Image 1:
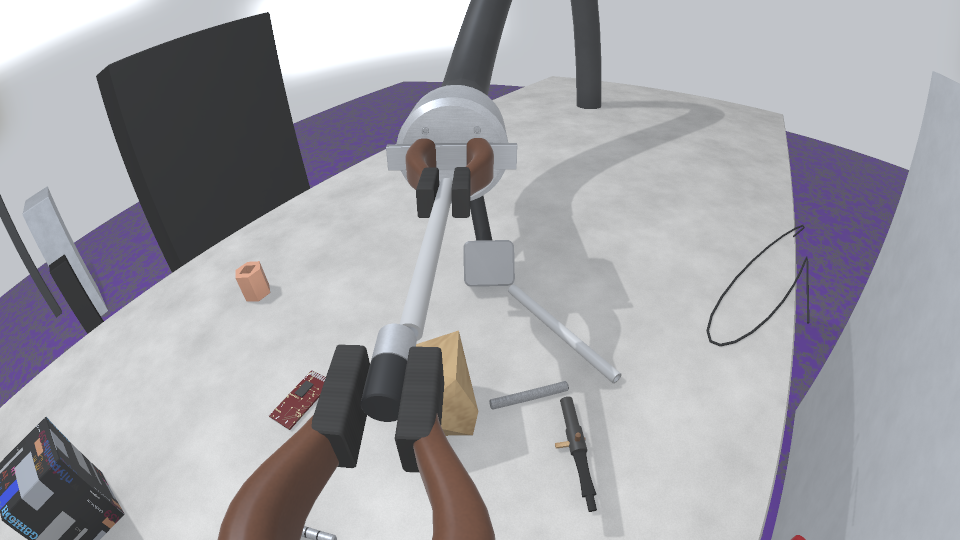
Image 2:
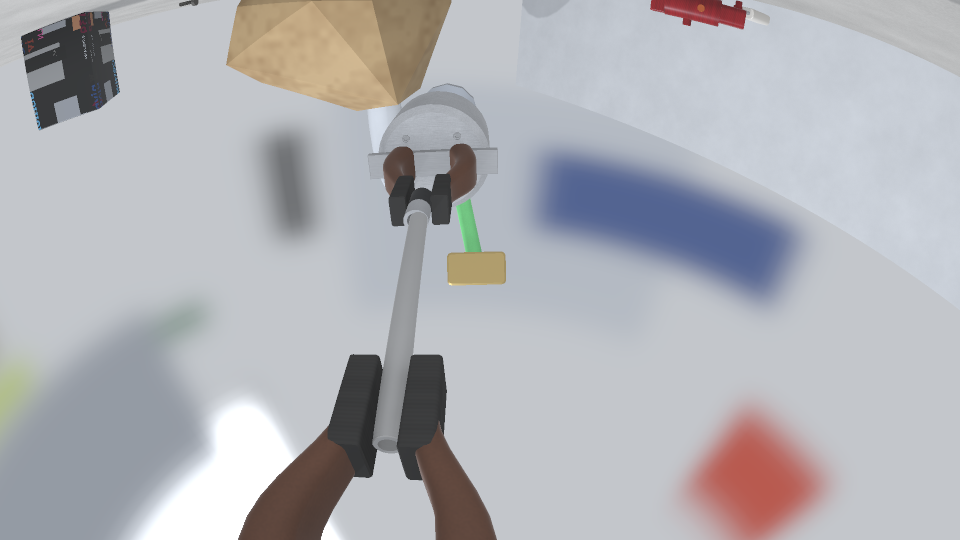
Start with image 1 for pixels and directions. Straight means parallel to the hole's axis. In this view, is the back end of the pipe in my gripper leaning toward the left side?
No
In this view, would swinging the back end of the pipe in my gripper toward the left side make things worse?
No
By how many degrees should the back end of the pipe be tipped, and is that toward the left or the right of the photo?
2°, toward the left.
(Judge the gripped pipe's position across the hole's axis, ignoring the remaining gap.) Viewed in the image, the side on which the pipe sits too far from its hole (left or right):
Right
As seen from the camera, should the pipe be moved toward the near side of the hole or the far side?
near
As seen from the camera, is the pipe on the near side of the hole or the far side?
far
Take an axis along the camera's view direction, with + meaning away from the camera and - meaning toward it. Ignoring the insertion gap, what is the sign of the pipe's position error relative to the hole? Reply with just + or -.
+
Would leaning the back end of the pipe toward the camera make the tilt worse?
Yes
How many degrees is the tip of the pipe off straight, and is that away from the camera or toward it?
2°, away from the camera
